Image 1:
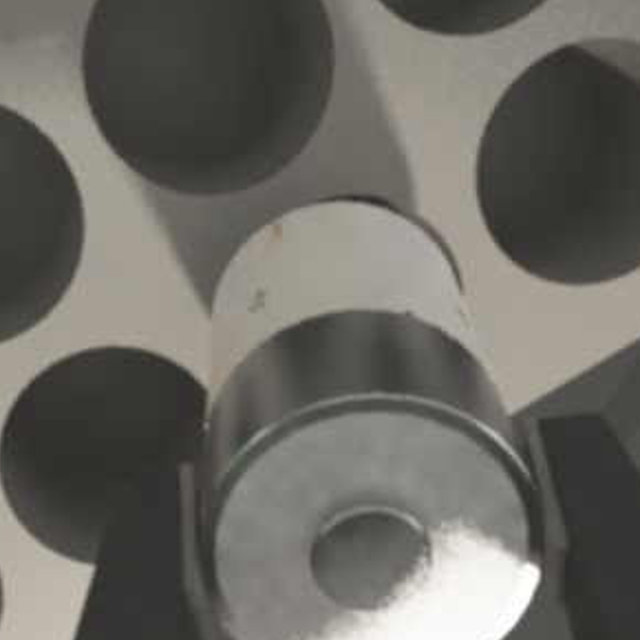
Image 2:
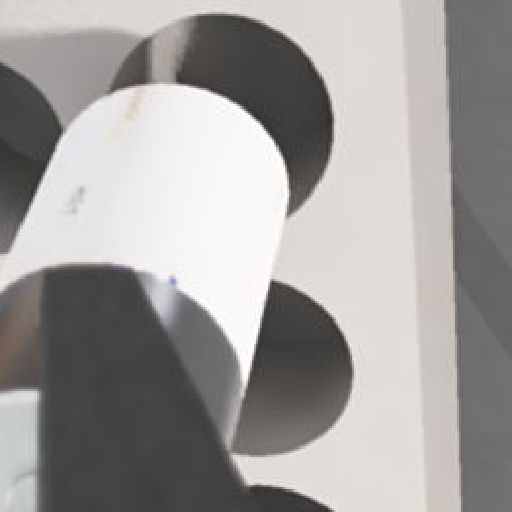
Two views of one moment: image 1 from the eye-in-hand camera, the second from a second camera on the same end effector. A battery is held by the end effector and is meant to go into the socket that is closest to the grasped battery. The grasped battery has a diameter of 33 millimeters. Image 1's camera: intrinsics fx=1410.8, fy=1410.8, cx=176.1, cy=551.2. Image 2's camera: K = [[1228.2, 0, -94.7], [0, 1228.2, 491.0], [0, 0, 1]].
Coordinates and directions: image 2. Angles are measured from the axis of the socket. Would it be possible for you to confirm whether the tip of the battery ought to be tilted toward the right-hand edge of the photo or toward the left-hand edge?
It ought to be tilted toward the right-hand edge.

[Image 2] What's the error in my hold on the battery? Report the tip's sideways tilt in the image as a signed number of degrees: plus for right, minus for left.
-5.7°

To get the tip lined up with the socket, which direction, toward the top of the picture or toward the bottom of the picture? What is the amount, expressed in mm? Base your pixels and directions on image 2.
Up, 4.2 mm

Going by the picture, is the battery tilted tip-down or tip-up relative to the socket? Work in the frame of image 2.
tip-up

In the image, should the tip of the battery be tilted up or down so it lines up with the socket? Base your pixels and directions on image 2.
down

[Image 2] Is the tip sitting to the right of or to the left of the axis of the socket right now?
Left

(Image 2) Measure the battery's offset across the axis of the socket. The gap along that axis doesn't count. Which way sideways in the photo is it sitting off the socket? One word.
left
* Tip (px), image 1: (335, 323)
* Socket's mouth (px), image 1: (348, 315)
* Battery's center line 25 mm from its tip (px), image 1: (347, 400)
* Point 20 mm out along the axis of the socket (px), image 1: (383, 348)
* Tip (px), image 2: (166, 189)
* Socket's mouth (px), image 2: (214, 132)
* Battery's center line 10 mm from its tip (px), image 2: (152, 231)
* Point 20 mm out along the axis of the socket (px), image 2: (177, 185)
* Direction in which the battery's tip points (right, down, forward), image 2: [0.32, -0.72, 0.61]
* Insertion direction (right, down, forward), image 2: [0.42, -0.56, 0.71]
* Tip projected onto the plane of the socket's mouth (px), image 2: (190, 156)
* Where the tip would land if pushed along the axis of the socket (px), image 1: (316, 303)

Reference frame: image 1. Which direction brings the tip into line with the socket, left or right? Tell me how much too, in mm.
Right, 4.8 mm

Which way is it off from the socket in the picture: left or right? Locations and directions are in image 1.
Left

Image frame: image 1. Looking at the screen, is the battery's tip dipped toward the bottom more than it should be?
No
